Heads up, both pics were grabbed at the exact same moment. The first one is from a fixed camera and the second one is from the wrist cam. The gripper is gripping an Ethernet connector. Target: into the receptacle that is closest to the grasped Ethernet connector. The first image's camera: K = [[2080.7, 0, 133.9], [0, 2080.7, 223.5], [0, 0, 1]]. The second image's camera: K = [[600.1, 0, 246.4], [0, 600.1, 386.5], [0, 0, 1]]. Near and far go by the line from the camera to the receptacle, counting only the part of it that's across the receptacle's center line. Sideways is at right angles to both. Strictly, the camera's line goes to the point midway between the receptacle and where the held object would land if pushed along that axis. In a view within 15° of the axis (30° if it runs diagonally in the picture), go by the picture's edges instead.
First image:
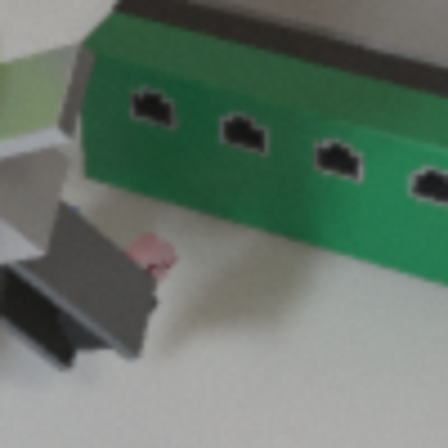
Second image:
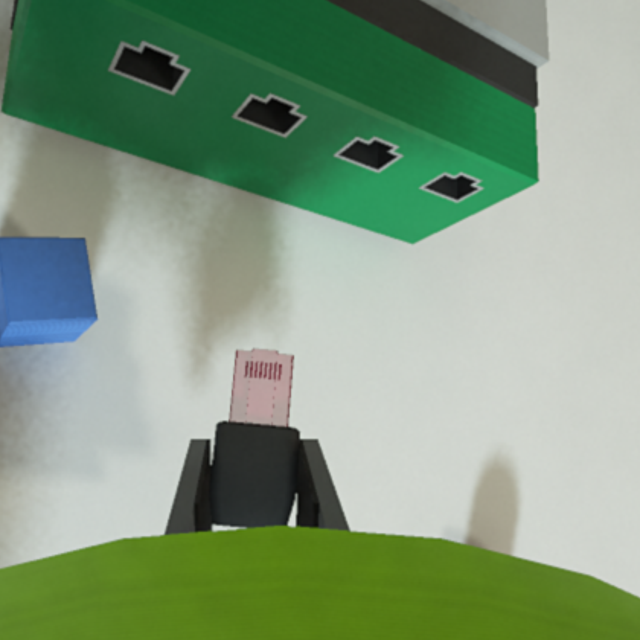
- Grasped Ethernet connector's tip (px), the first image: [156, 251]
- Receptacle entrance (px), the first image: [243, 135]
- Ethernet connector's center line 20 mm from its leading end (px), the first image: [115, 297]
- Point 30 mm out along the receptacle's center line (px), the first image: [194, 197]
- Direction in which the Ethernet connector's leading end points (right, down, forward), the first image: [0.51, -0.55, 0.66]
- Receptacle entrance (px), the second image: [269, 116]
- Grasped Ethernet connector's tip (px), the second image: [264, 356]
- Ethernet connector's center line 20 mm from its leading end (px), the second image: [255, 453]
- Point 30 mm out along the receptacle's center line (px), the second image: [263, 244]
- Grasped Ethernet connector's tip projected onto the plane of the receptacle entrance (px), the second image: [275, 118]
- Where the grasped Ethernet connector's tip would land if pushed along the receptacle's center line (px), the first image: [248, 136]

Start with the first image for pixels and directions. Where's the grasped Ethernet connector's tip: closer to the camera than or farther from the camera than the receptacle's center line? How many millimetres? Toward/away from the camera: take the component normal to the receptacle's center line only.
1 mm closer

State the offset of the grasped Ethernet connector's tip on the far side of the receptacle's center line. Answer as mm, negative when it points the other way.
-1

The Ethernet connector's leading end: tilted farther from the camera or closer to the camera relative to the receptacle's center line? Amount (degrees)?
2° closer

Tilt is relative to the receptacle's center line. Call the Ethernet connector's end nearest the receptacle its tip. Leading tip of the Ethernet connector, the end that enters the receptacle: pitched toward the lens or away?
Toward the lens

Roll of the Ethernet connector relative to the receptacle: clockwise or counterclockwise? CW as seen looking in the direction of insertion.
Counterclockwise

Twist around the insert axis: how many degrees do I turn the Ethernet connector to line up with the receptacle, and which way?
28°, clockwise

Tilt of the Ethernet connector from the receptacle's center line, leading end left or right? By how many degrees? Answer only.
2° right

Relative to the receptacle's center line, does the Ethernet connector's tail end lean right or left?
Left

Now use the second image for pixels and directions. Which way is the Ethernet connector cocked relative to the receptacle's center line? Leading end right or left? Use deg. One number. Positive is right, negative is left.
2

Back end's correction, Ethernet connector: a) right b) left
a
